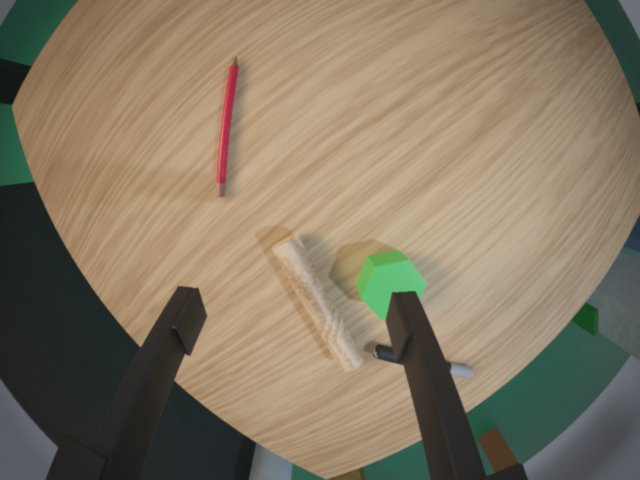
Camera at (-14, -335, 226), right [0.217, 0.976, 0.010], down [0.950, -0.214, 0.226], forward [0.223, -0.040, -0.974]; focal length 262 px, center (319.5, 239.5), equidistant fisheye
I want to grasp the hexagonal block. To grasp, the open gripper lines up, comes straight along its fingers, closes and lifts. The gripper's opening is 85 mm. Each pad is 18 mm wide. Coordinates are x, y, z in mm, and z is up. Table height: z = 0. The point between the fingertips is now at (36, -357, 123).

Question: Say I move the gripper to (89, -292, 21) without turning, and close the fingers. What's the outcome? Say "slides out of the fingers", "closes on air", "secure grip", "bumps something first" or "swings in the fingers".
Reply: secure grip

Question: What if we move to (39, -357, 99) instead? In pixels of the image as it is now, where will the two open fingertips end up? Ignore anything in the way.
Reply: (222, 287) and (377, 290)

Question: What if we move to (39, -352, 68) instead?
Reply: (244, 267) and (374, 269)
